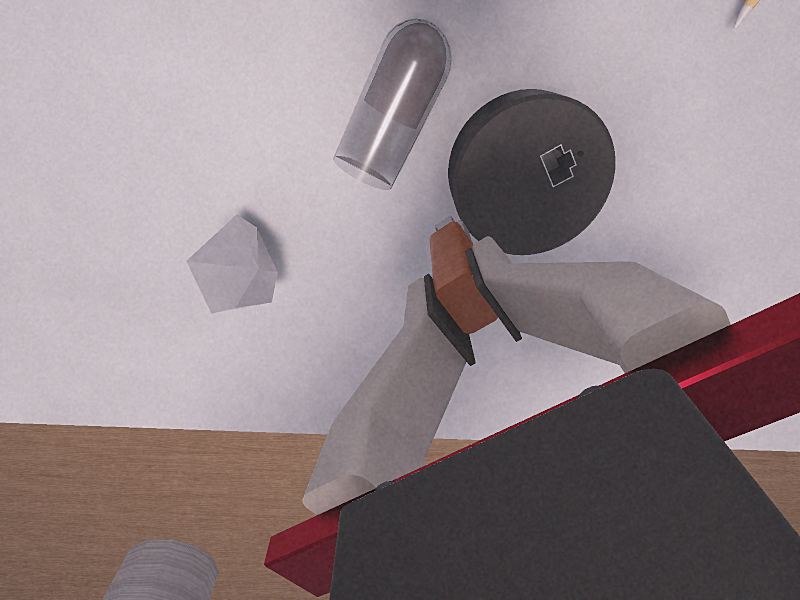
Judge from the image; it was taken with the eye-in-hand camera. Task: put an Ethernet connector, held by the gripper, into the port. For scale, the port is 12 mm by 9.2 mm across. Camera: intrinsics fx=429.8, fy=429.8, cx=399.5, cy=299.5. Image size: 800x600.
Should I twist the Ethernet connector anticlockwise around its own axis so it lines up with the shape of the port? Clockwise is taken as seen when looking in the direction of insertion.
no

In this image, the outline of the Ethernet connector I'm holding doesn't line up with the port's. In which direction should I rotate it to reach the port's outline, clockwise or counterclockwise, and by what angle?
Clockwise, 5°.

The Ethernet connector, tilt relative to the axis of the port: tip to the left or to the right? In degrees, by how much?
1° right

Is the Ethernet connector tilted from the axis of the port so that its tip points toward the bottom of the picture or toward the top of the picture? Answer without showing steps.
down

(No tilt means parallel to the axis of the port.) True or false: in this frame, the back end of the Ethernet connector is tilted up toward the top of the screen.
True

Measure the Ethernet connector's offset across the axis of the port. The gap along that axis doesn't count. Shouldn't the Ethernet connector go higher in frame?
Yes

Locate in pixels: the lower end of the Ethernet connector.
[451, 232]

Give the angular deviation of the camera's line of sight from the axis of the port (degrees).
23

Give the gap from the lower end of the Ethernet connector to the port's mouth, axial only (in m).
0.0085

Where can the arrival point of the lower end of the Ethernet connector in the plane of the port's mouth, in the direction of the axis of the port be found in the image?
[449, 224]
